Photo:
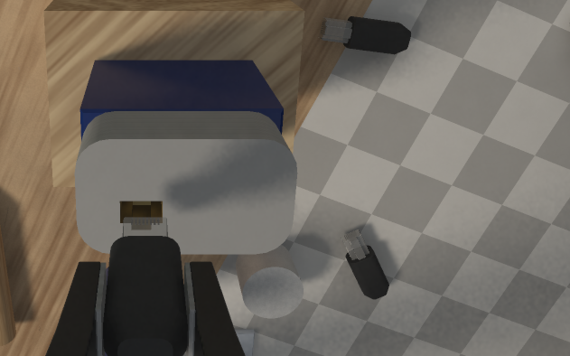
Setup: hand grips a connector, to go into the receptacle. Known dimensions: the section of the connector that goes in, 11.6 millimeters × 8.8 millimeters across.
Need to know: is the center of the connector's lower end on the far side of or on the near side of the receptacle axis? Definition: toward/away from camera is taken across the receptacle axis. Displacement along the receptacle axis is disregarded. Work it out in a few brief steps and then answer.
Tip at (145, 227), receptacle at (141, 212)
Gap along the axis ≈ 11.6 mm
Pushed straight in, it lands at (145, 206)
Its miss has a component of 5.4 px to the near side
Scale that way ≈ 3.07 px/mm
Offset = 5.4 / 3.07 = 1.8 mm
So: Near side
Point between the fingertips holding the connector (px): (145, 293)
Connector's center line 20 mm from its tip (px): (145, 271)
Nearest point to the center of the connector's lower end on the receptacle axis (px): (141, 233)
